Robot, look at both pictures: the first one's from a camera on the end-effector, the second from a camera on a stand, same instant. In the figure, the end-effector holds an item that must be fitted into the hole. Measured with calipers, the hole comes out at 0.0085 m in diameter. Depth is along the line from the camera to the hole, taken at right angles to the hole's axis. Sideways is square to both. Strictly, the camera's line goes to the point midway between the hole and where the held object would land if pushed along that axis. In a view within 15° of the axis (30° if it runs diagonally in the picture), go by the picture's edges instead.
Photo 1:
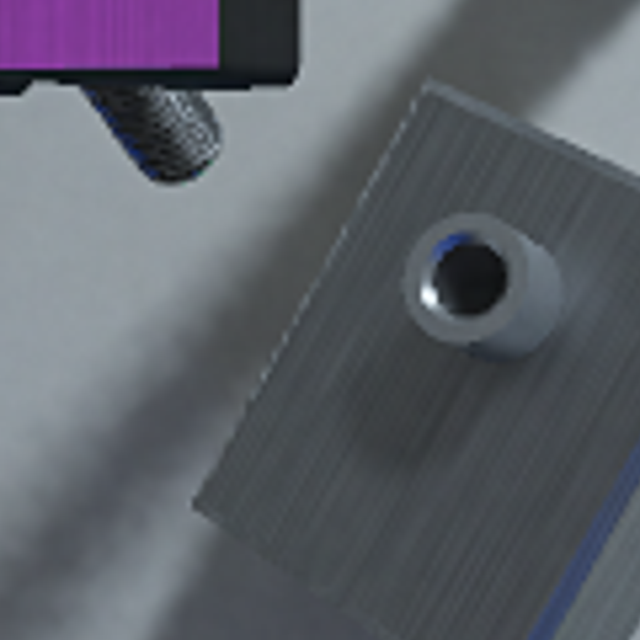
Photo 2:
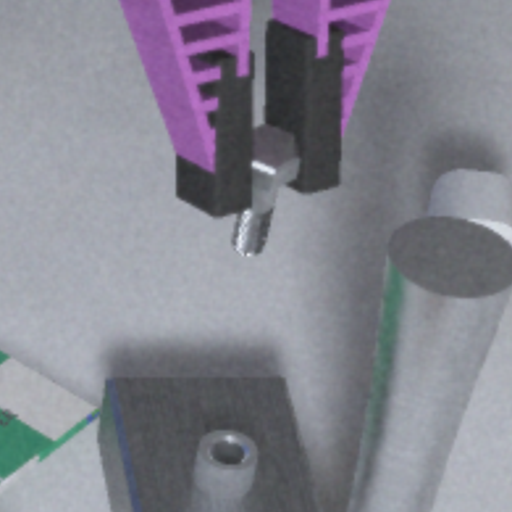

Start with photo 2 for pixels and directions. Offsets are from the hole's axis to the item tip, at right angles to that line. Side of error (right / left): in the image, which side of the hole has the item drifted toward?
Left
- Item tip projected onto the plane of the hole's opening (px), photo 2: (210, 442)
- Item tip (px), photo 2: (248, 243)
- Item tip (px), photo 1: (179, 146)
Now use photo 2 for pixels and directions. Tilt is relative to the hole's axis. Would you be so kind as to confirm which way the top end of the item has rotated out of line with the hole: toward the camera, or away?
Toward
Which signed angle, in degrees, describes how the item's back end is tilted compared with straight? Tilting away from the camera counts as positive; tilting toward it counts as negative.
-15.8°
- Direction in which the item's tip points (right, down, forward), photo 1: [0.36, 0.49, 0.80]
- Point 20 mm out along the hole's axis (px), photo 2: (240, 388)
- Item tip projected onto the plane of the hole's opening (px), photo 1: (482, 314)
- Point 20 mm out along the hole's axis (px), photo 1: (383, 229)
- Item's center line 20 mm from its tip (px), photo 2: (260, 190)
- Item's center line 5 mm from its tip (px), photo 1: (158, 115)
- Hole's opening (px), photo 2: (228, 449)
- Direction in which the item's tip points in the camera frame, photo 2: [0.03, 0.53, 0.85]
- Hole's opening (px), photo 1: (465, 277)
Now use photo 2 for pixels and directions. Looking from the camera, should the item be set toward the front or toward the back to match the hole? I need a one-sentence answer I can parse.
It should be set toward the front.
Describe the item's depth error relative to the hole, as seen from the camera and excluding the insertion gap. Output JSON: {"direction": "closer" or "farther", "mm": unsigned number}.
{"direction": "farther", "mm": 1}
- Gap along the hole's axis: 62 mm
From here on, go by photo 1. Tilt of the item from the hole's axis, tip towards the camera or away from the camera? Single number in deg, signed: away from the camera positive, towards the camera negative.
3.1
